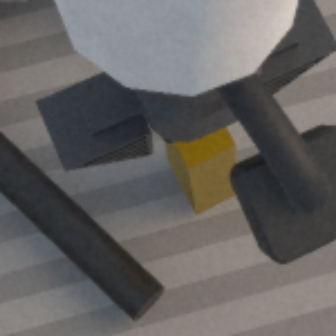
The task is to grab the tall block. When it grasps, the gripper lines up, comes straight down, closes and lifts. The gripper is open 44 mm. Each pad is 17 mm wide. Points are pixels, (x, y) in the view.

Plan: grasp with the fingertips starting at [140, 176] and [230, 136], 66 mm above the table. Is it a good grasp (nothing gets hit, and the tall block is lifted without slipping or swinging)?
Yes
